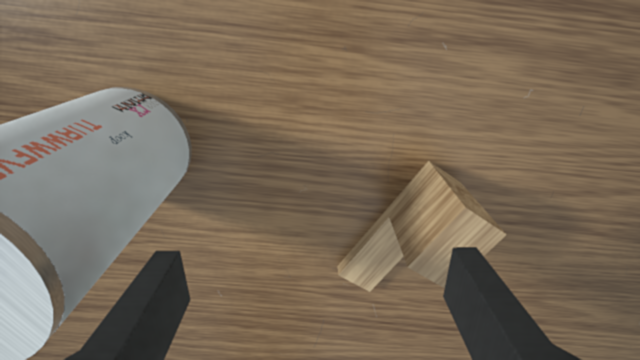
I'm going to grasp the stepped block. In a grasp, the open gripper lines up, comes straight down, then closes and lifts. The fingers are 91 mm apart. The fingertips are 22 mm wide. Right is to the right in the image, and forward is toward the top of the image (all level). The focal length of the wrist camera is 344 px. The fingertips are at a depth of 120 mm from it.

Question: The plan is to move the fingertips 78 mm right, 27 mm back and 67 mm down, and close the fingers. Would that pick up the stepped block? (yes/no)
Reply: yes

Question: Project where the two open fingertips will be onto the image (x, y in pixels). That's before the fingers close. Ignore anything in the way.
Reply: [374, 232] and [536, 230]

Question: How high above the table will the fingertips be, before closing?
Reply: 35 mm

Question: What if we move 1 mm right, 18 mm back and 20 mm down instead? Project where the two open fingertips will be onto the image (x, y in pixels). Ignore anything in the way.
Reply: [211, 277] and [427, 275]

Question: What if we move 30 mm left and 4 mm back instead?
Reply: [102, 285] and [362, 282]
